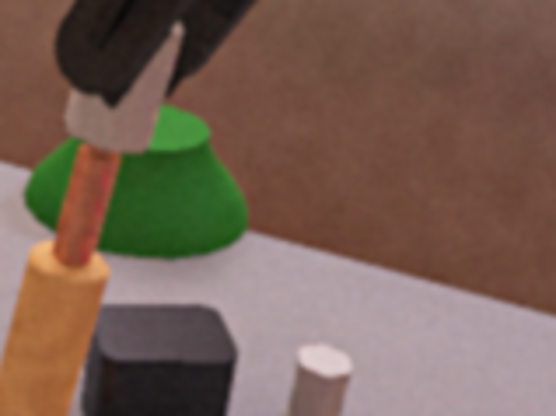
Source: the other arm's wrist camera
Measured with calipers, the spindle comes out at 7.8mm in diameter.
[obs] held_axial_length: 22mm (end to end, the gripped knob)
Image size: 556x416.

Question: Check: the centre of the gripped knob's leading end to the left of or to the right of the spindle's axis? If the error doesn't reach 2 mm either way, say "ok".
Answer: ok
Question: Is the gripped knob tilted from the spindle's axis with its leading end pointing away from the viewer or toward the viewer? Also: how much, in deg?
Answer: 0 deg
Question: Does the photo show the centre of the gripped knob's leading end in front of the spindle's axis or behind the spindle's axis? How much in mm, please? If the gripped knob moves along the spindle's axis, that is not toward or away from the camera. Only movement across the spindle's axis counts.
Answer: in front, 0.1 mm
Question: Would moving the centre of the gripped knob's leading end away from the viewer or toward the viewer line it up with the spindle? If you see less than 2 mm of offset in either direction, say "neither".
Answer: neither
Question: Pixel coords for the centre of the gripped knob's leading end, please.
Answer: x=106, y=133
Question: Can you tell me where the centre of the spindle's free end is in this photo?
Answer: x=101, y=148
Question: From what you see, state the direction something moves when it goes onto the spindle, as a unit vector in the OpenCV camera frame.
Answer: [-0.24, 0.90, 0.35]
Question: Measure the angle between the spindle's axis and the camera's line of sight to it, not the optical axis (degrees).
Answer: 69 deg
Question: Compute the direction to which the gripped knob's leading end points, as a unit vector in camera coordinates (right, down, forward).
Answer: [-0.25, 0.90, 0.35]
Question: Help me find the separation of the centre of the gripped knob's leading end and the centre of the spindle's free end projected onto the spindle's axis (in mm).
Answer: 2.9 mm
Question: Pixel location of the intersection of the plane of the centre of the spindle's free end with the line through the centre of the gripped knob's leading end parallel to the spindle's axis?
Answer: x=102, y=148
